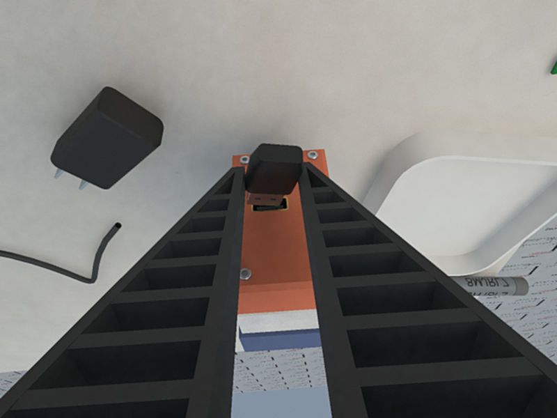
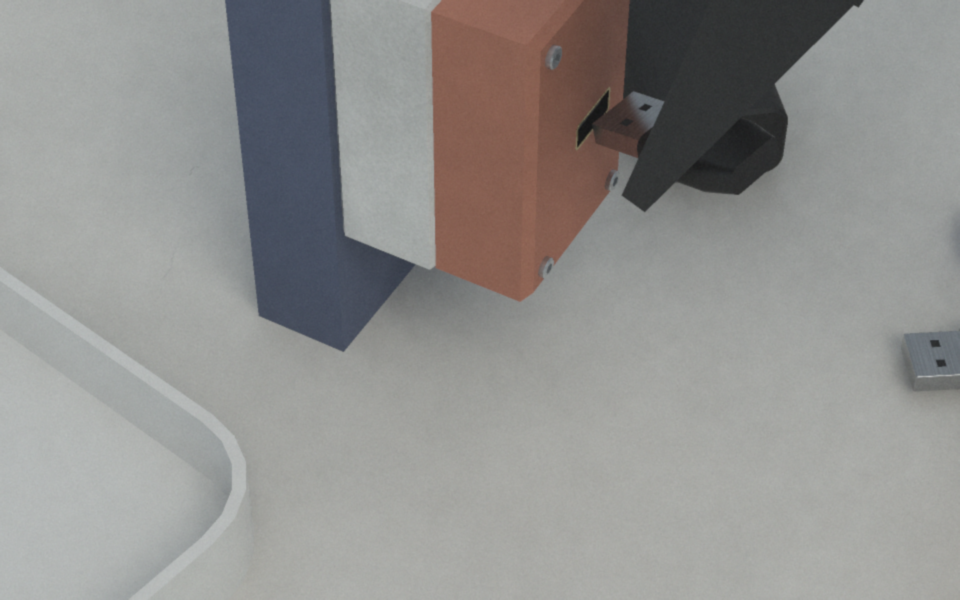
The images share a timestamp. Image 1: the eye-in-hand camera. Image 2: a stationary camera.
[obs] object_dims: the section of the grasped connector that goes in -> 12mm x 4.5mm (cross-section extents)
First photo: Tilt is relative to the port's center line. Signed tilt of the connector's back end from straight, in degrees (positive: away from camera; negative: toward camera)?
-15°
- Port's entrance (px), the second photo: (592, 118)
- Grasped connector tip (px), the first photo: (262, 199)

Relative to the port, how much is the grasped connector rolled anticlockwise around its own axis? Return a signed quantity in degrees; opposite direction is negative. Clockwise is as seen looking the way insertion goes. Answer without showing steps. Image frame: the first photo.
0
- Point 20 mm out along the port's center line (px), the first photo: (265, 167)
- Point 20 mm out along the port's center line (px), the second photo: (692, 154)
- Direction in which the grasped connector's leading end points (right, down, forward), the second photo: [-0.71, -0.31, 0.63]
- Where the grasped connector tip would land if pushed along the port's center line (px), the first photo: (263, 204)

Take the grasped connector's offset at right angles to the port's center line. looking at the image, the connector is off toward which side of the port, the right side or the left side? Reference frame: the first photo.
the left side
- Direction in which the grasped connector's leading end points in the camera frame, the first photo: [-0.19, 0.38, 0.90]
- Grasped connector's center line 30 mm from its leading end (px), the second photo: (744, 161)

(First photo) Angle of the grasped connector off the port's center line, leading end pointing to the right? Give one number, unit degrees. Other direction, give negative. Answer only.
-12
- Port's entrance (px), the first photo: (269, 204)
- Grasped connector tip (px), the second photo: (614, 117)
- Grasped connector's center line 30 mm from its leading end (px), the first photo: (279, 157)
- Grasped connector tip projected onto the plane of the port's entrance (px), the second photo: (598, 111)

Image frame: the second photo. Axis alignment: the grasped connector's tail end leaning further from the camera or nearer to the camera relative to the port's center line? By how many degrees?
Nearer, 19 degrees

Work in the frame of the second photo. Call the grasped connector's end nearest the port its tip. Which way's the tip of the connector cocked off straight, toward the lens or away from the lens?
Away
